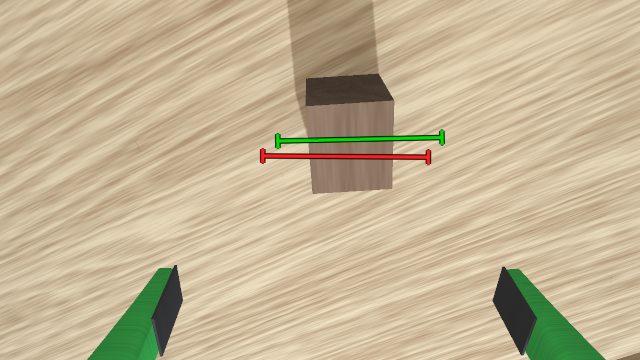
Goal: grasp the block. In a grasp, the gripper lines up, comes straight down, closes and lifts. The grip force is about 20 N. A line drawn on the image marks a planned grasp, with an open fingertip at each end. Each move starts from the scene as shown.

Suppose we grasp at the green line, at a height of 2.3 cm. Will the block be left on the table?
No

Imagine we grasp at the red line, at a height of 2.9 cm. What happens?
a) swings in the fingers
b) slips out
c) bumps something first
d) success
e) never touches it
d
